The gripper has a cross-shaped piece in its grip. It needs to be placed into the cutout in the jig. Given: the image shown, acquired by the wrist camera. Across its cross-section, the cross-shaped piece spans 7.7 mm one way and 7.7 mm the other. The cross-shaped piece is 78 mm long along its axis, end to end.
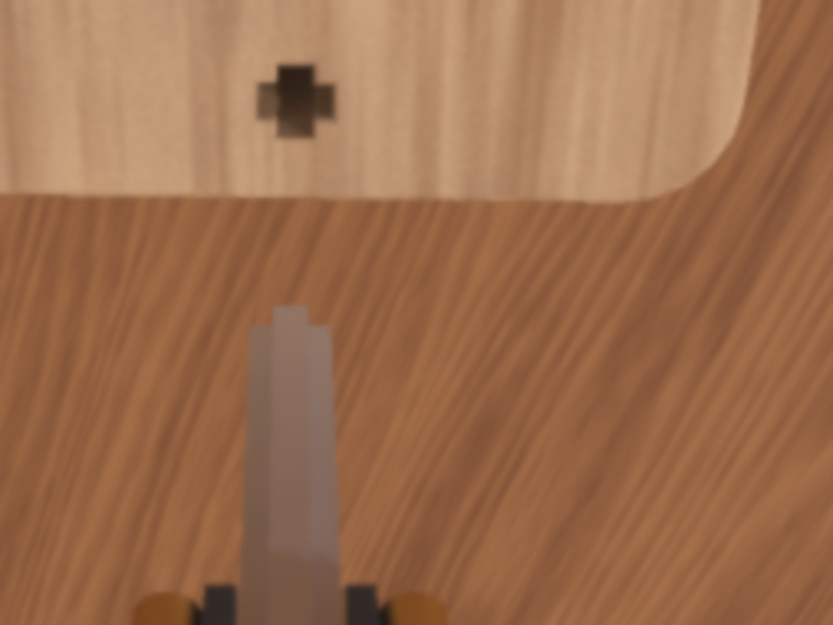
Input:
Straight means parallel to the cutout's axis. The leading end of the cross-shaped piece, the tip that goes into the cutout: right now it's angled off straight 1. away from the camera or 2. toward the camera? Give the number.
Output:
2
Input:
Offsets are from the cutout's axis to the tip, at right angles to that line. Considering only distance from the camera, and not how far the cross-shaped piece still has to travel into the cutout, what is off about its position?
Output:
It is too far from the camera
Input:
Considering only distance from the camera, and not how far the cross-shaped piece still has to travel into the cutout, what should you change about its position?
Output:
Move it closer to the camera
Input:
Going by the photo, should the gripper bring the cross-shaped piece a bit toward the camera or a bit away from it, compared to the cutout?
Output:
A bit toward the camera, 9.9 mm.
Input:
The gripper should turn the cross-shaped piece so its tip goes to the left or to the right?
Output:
So the tip goes to the right.
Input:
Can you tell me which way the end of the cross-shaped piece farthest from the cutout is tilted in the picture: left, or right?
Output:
Right
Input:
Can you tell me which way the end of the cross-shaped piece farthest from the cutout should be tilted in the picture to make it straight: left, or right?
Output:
Left
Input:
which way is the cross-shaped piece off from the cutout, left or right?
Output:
right
